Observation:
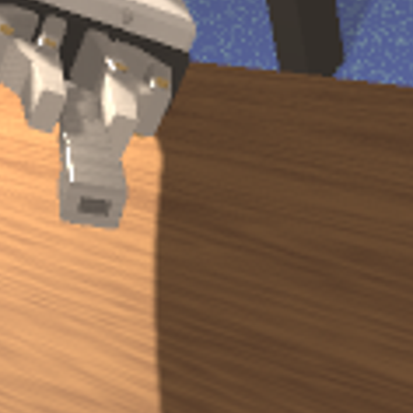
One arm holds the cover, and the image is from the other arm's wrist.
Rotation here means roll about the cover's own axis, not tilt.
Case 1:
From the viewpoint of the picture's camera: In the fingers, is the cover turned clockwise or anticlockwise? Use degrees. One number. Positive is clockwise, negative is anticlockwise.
-10
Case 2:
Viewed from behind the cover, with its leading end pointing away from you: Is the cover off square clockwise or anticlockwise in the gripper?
Clockwise
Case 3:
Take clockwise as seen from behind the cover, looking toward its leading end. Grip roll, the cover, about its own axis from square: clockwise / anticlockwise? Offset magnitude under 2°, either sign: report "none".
Clockwise
